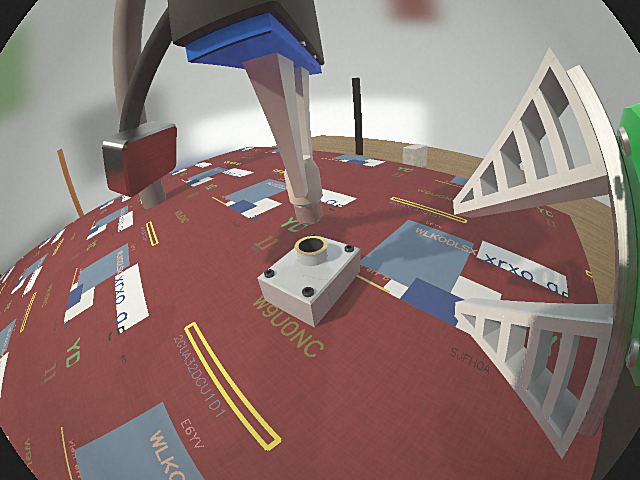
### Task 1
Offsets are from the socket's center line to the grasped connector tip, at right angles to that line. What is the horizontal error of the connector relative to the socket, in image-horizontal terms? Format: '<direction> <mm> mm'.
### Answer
right 1 mm
